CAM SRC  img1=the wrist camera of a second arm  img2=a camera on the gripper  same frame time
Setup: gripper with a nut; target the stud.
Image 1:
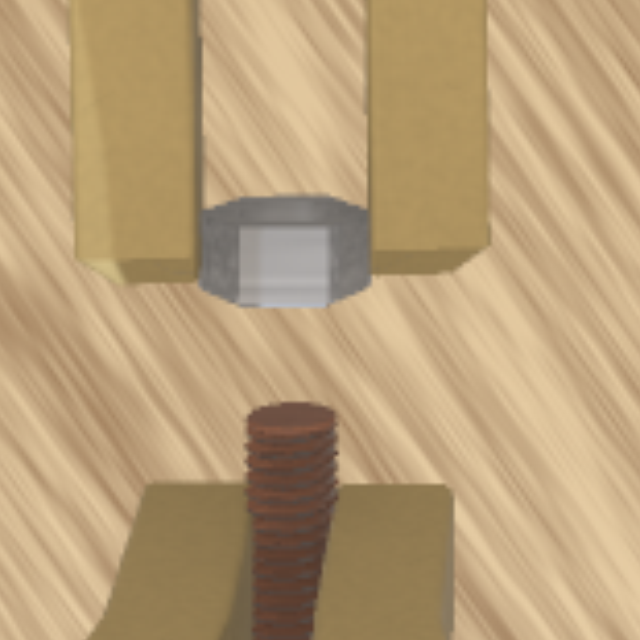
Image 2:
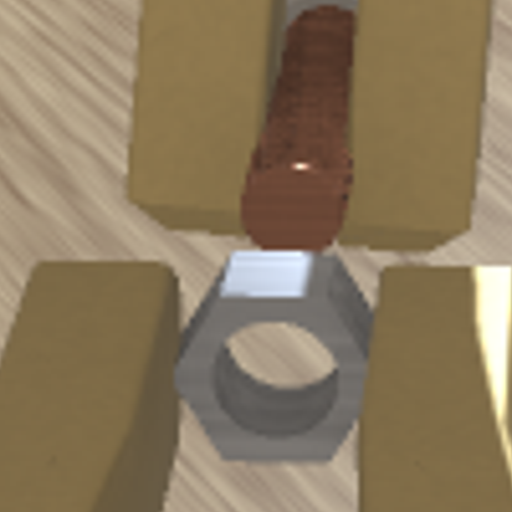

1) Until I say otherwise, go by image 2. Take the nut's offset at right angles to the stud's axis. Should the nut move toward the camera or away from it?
toward

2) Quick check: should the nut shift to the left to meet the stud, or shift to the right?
It should shift to the left.

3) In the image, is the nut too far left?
No

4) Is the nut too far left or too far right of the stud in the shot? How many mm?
Right, 1.1 mm
